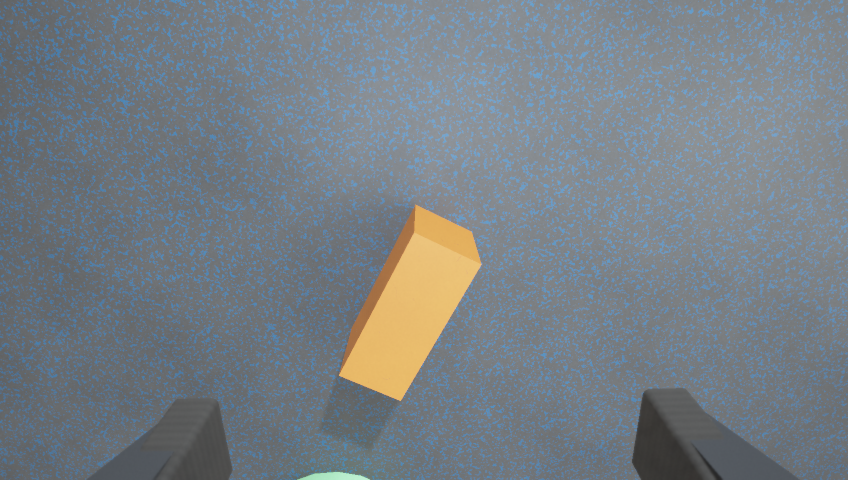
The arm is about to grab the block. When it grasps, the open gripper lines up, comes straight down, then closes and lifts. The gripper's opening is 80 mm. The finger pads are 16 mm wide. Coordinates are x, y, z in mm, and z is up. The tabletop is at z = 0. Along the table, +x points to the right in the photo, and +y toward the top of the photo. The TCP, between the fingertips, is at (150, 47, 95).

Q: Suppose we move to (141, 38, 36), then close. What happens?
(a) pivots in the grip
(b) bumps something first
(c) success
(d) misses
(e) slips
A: d

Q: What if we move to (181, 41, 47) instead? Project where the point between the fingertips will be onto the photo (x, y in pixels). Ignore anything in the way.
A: (532, 330)
